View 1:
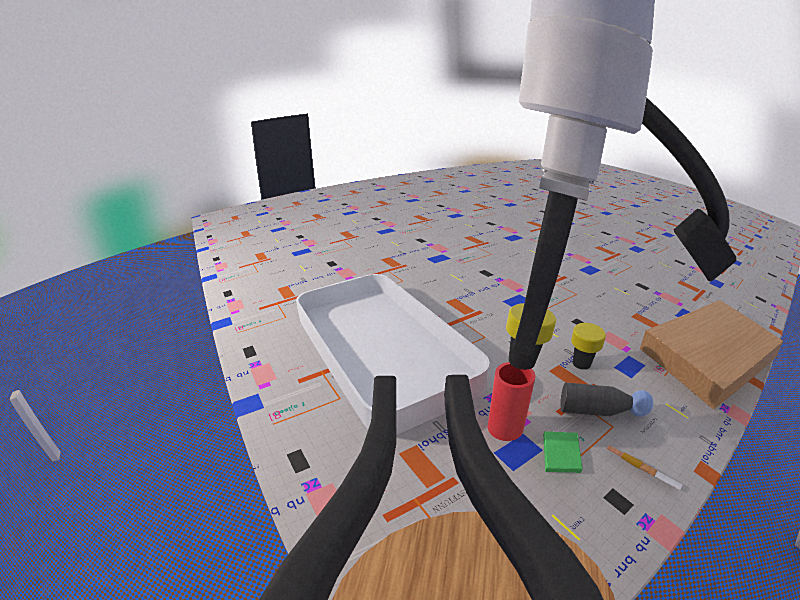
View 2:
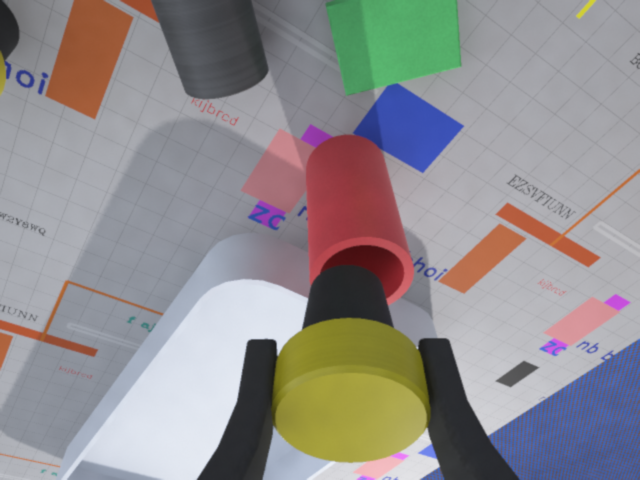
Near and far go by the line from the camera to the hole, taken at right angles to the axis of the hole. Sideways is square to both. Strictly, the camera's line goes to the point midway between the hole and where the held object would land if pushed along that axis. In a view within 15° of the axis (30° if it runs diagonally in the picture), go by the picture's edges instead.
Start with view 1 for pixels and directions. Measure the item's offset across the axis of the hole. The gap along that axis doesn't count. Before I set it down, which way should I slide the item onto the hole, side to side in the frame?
Left
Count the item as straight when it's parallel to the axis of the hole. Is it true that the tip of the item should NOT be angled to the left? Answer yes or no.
yes
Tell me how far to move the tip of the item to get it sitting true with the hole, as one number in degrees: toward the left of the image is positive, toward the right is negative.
-4°
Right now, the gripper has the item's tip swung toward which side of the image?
Left
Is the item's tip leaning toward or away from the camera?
It's leaning toward the camera.
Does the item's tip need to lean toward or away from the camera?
It needs to lean away from the camera.
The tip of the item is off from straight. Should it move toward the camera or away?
away
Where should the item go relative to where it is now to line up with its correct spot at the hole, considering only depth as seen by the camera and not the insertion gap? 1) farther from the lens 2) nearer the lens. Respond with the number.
2
